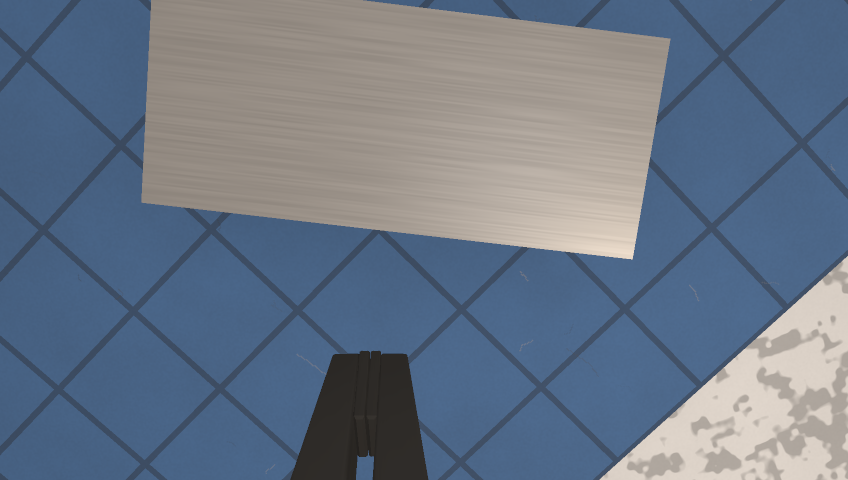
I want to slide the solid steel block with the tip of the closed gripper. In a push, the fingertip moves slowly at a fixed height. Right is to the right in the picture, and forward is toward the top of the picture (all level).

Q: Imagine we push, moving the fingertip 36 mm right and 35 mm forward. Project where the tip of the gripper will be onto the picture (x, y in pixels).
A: (552, 201)

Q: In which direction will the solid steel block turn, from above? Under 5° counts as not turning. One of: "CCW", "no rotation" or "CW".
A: CCW
